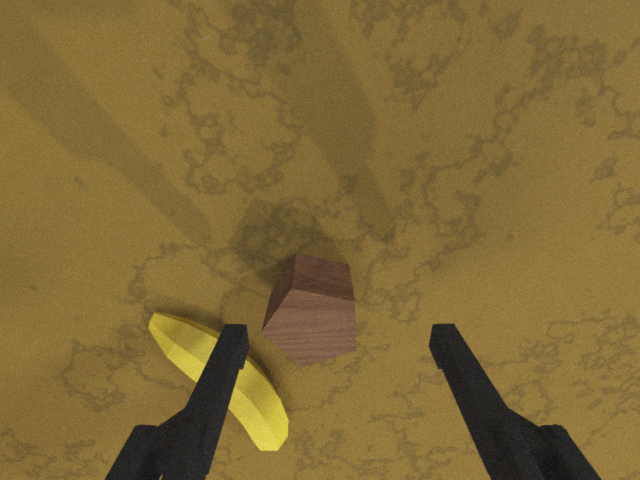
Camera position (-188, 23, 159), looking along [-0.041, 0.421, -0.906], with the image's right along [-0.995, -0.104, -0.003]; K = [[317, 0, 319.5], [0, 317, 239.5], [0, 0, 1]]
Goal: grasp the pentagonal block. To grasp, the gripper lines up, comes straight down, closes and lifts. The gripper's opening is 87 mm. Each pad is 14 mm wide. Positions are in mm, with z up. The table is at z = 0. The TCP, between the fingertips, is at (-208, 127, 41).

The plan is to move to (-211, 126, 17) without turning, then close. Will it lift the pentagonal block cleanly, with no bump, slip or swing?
Yes

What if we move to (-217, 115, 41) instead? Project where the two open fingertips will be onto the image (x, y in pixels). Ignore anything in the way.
(268, 317) and (456, 317)

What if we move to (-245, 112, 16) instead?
(326, 288) and (490, 288)

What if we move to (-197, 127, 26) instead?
(232, 313) and (400, 313)
